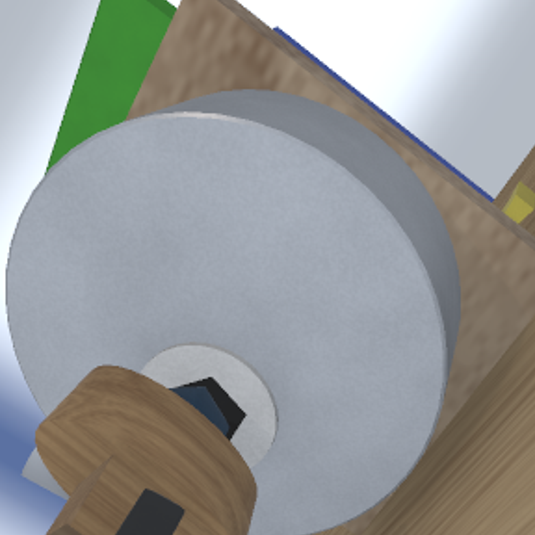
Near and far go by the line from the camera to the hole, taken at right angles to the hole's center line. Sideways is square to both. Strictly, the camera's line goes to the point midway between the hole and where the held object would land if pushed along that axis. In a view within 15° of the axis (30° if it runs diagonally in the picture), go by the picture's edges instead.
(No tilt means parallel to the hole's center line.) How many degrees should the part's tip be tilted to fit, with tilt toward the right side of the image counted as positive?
6°

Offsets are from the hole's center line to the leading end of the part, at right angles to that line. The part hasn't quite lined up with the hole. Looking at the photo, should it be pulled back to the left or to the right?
It should be pulled back to the right.

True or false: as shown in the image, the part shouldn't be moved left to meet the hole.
True

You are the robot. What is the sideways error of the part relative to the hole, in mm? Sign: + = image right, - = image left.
-2.6 mm

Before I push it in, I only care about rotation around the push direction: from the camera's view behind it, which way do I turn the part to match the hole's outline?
Counterclockwise

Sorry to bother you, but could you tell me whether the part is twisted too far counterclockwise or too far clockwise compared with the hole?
Clockwise

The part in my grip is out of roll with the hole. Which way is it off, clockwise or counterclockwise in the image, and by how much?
Clockwise, by 15°.
